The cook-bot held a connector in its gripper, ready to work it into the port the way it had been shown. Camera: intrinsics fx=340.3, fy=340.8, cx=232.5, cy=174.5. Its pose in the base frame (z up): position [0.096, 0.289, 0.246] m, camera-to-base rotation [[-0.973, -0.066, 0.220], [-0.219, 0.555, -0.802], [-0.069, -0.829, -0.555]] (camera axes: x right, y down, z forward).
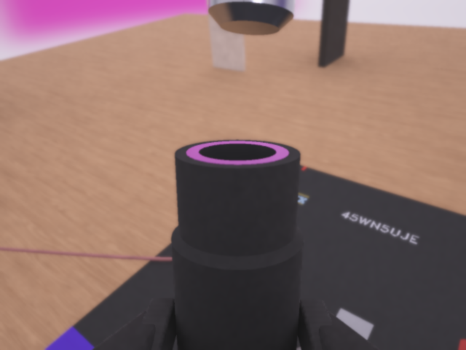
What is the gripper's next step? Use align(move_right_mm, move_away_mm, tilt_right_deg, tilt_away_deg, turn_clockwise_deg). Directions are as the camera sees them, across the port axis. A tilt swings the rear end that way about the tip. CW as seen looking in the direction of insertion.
align(-1.9, 1.5, -4, -6, 0)
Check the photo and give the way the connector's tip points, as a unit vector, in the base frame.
[0.05, 0.41, -0.91]
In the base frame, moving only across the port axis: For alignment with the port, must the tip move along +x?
Yes
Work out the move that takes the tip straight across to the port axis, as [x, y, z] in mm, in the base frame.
[2.2, -1.0, -0.3]
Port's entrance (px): [237, 151]
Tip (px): [249, 28]
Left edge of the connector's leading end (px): [220, 26]
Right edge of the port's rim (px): [276, 151]
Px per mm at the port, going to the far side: 1.2
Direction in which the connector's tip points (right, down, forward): [-0.07, 0.98, 0.19]
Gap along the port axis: 20.6 mm
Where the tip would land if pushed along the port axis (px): [248, 153]
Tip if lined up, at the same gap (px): [237, 29]
